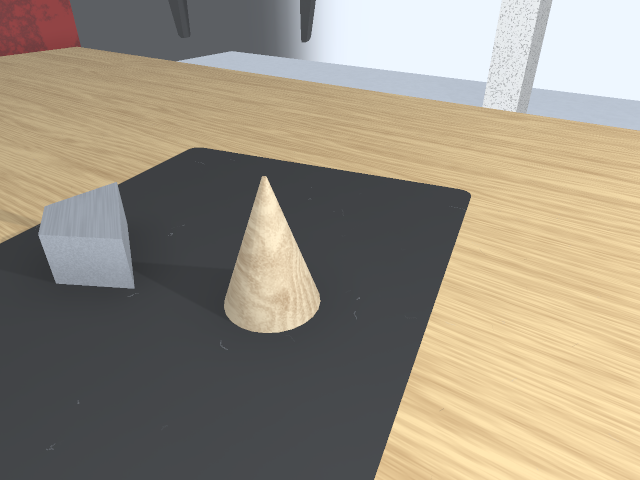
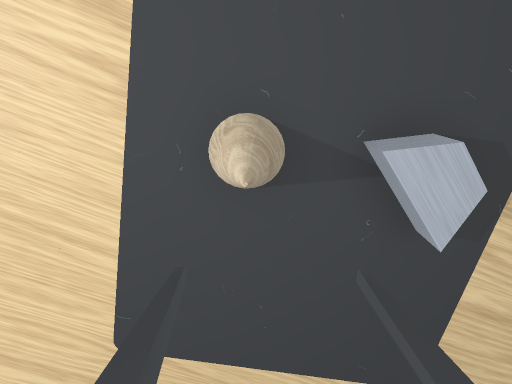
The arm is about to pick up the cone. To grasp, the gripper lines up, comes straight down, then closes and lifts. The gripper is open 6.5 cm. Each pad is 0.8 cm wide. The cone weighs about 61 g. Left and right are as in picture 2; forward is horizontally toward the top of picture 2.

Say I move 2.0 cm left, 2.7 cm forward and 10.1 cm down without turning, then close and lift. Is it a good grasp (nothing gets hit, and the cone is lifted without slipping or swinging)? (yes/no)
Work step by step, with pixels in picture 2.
Open fingertips: (181, 148) and (281, 151)
Their height above the table: 5.9 cm
Way in: clear.
The fingers overlap it by 0.6 cm from their tips.
They only catch its edge, so the first finger pushes it aside.
Answer: no

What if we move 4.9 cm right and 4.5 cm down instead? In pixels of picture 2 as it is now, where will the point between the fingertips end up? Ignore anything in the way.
(361, 223)

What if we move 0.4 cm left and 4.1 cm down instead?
(259, 228)
